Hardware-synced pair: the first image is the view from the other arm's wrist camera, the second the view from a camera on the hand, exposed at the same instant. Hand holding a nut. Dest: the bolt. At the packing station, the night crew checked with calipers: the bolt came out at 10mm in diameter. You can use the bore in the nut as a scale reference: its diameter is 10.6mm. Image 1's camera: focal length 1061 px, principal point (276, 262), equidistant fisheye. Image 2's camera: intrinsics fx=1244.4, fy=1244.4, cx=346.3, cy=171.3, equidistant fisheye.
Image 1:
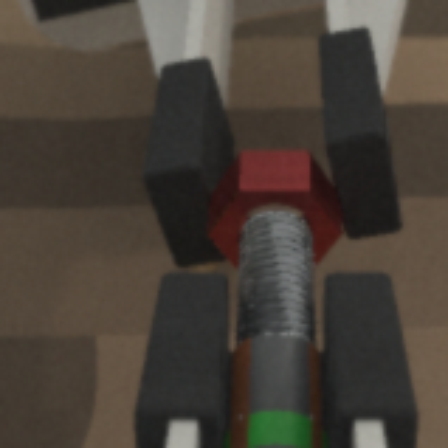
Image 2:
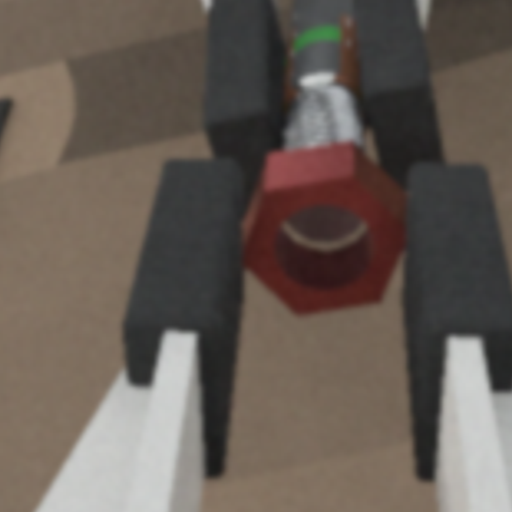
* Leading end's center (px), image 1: (275, 235)
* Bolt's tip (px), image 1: (276, 236)
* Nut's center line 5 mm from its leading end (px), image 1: (275, 211)
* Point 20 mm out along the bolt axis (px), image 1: (276, 149)
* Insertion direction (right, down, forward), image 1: [0.00, 0.67, -0.74]
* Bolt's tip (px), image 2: (323, 208)
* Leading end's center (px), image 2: (325, 208)
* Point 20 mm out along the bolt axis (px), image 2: (321, 310)
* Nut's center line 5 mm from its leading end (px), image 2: (324, 231)
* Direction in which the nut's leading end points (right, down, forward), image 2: [0.00, -0.47, 0.88]
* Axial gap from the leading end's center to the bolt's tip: 0.2 mm
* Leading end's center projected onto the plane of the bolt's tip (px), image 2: (325, 207)
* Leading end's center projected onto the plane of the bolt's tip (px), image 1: (275, 235)
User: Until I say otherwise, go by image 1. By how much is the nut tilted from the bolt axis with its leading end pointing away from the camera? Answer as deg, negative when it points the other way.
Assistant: 0.1
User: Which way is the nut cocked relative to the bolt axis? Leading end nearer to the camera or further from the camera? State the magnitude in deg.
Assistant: Further, 0.1°
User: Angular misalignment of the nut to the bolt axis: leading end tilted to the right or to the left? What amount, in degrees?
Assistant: Left, 0.1°
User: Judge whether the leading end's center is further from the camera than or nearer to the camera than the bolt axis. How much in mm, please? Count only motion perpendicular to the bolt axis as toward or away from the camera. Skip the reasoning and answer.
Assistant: 0.0 mm
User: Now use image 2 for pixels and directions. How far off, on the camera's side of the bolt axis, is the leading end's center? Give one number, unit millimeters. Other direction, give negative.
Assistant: 0.1
